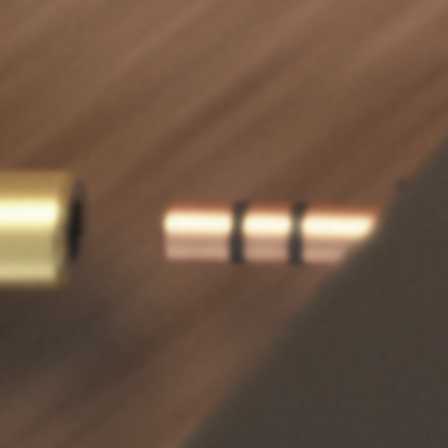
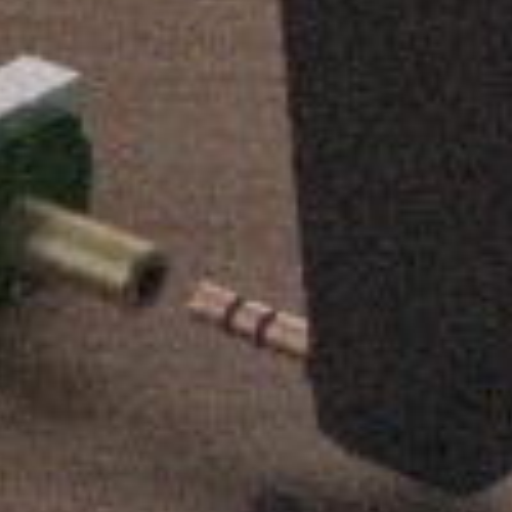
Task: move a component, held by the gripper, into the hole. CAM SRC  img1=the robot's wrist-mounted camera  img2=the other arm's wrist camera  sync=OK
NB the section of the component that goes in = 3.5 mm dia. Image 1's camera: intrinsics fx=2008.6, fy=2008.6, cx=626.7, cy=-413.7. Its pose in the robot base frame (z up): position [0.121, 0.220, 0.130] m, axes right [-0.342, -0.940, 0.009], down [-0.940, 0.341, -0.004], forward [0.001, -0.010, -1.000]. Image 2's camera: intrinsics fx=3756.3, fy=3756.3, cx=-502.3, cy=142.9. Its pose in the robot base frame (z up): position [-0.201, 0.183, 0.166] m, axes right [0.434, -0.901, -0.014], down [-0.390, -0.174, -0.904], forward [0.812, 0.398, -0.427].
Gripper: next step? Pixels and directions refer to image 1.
It's lined up and straight, so push it straight in.
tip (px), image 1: x=163, y=230
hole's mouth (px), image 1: x=74, y=229
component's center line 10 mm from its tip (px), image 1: x=330, y=234
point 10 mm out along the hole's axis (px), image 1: x=241, y=229
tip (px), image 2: x=197, y=300
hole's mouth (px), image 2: x=148, y=282
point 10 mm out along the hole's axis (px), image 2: x=239, y=318
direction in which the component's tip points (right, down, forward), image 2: [-0.68, -0.29, 0.67]
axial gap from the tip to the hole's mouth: 5.4 mm
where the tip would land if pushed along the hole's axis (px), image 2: x=148, y=281
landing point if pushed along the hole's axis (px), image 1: x=74, y=230

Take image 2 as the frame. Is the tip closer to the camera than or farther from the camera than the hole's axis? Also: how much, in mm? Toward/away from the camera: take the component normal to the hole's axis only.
0.1 mm closer
